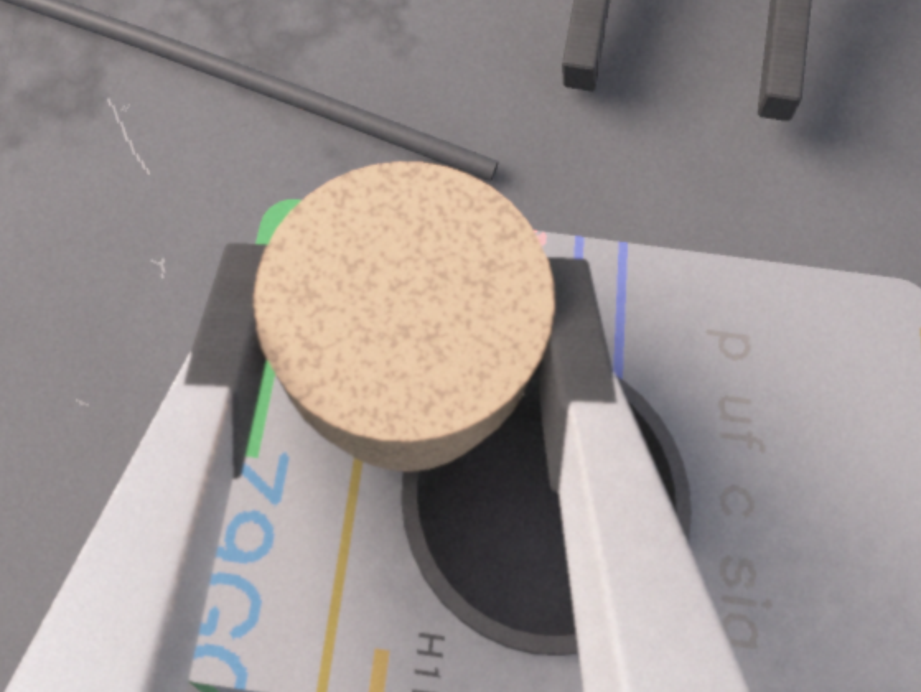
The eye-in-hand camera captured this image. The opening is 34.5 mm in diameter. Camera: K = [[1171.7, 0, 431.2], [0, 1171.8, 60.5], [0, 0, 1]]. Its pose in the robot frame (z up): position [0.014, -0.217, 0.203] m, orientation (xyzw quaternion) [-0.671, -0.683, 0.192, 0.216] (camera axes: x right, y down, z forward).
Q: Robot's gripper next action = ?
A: Tilt the held stopper's top 2 deg right, pivoting on its bottom. Move the held stopper 22.1 mm right and 10.5 mm to the near side. Then push it straight in.
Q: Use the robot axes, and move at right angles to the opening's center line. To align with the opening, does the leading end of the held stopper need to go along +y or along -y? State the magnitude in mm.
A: +y, 18.9 mm
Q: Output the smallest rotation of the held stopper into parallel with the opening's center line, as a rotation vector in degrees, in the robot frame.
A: [-2, 2, 0]
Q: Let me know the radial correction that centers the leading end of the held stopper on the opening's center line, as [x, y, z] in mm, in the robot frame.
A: [15.5, 18.9, 0.0]
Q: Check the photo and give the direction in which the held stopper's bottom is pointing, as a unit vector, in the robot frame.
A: [0.03, 0.03, -1.00]
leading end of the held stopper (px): (406, 366)
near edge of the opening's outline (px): (519, 631)
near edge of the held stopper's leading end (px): (378, 467)
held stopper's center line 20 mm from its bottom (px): (404, 307)
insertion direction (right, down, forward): [-0.04, 0.55, 0.83]
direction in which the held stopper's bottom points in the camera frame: [-0.01, 0.58, 0.82]
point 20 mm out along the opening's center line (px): (566, 451)
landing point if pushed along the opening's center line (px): (406, 374)
